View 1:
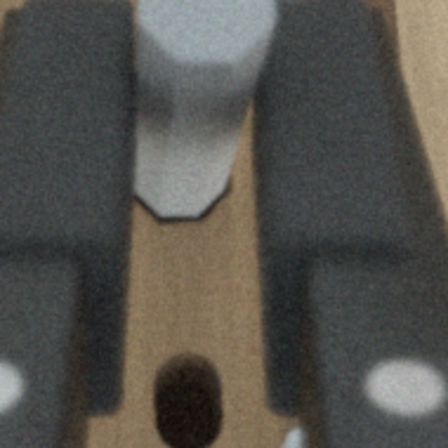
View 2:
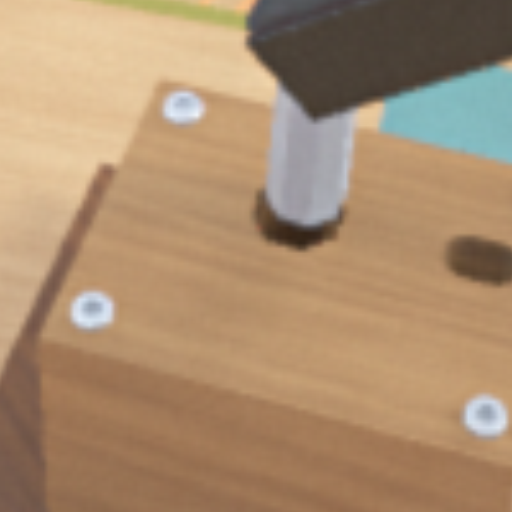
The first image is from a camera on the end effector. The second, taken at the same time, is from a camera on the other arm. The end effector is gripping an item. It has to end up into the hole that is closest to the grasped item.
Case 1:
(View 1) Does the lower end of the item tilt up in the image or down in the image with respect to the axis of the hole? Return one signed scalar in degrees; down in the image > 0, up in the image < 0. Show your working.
Lower end at (178, 170)
50 mm back along its center line: (197, 50)
If it were straight, that would be at (184, 32)
The difference has a component of 17.3 px down in the image
At about 11.21 px/mm, that's 17.3 / 11.21 = 1.5 mm
Its top leans asin(1.5 / 50) = 2° that way, so its lower end points up in the image
Answer: -2

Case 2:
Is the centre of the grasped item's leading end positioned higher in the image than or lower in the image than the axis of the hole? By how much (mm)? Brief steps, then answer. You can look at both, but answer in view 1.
Lower end at (178, 170), hole at (178, 171)
Gap along the axis ≈ 4.3 mm
Pushed straight in, it lands at (178, 179)
Its miss has a component of 8.2 px down in the image
Scale that way ≈ 8.43 px/mm
Offset = 8.2 / 8.43 = 1.0 mm
Answer: Lower, 1.0 mm

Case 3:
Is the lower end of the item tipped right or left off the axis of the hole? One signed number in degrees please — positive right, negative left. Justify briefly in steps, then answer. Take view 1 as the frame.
Lower end at (178, 170)
50 mm back along its center line: (197, 50)
If it were straight, that would be at (184, 32)
The difference has a component of 13.1 px right
At about 11.78 px/mm, that's 13.1 / 11.78 = 1.1 mm
Its top leans asin(1.1 / 50) = 1° that way, so its lower end points left
Answer: -1

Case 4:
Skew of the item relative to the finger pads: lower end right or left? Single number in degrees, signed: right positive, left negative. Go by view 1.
-2

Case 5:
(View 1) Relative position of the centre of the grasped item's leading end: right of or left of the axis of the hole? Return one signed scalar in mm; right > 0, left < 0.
0.0

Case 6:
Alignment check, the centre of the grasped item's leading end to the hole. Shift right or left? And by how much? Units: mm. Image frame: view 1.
0.0 mm
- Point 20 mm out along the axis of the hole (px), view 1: (180, 126)
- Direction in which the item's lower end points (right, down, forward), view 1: [-0.04, 0.31, 0.95]
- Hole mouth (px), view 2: (297, 213)
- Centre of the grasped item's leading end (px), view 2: (305, 194)
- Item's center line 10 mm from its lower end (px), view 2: (311, 144)
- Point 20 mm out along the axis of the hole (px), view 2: (303, 114)
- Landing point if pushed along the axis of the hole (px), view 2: (304, 215)

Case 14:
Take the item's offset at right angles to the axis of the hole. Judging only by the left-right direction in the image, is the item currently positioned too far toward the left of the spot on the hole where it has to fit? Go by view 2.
No

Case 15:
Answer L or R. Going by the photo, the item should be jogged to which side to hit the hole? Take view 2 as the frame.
L

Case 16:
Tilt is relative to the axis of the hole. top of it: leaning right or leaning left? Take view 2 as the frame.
right
